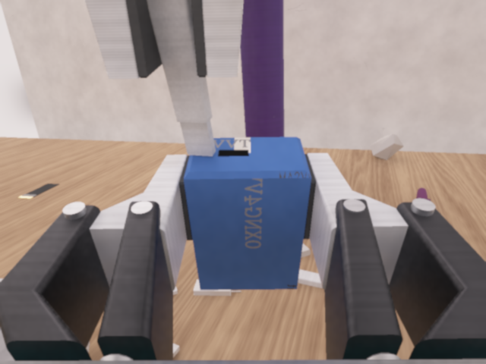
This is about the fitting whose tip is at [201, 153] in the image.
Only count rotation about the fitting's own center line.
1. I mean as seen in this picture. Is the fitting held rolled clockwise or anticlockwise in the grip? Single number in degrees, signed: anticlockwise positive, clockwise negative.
-16
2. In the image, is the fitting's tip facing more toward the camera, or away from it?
Away
